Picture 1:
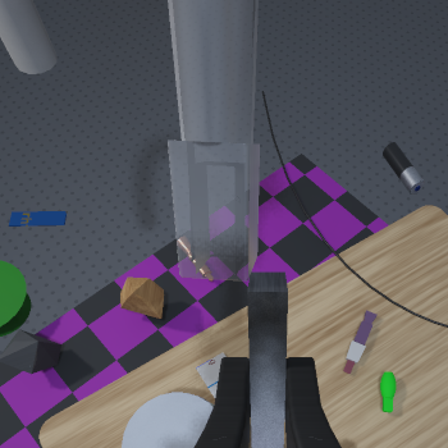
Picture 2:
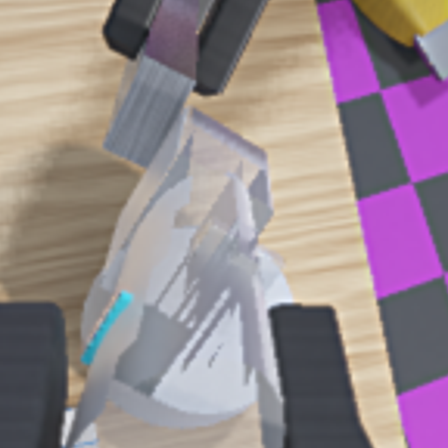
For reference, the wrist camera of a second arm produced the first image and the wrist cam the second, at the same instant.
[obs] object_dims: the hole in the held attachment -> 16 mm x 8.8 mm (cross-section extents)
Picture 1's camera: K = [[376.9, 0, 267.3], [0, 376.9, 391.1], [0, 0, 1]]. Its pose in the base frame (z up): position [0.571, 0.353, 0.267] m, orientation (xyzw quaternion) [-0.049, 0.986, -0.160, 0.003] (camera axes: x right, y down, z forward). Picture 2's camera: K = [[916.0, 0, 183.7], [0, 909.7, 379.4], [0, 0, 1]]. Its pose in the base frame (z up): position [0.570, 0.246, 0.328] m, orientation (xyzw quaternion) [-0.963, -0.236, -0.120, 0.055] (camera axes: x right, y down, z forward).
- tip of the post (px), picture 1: [267, 281]
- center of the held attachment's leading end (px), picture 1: [222, 265]
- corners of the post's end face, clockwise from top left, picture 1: [250, 272], [285, 272], [288, 292], [247, 292]
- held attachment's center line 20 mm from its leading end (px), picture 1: [219, 168]
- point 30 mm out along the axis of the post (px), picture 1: [267, 117]
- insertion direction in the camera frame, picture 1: [0.00, 0.85, 0.53]
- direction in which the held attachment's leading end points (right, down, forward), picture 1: [-0.04, 0.83, 0.55]
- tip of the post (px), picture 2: [148, 115]
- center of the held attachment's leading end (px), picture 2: [191, 187]
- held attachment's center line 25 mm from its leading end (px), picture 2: [184, 250]
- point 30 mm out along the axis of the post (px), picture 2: [135, 188]
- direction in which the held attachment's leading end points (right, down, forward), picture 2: [0.05, -0.52, 0.85]
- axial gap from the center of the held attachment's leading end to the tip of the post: 1.7 mm
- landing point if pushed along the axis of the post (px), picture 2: [191, 183]
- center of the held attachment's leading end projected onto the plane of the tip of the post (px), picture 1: [222, 273]
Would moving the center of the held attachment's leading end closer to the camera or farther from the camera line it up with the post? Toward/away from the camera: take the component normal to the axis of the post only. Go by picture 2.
closer
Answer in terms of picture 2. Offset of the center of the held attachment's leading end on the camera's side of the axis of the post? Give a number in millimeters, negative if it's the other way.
-10.2
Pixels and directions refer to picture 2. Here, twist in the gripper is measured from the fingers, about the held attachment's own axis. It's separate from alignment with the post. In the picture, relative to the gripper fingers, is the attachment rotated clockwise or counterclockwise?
It's rotated clockwise.
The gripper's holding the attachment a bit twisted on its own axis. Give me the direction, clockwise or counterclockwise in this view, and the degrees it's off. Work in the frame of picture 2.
Clockwise, 30°
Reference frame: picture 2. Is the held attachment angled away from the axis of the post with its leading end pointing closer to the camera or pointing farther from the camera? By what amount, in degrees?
2° farther
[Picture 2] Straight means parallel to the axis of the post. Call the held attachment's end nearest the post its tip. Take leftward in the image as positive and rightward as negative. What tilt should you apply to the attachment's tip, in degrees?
2°
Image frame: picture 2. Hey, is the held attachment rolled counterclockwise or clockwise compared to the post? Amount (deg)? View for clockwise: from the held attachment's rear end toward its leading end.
4° clockwise
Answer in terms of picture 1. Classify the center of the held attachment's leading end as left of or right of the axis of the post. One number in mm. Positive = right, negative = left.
-10.5
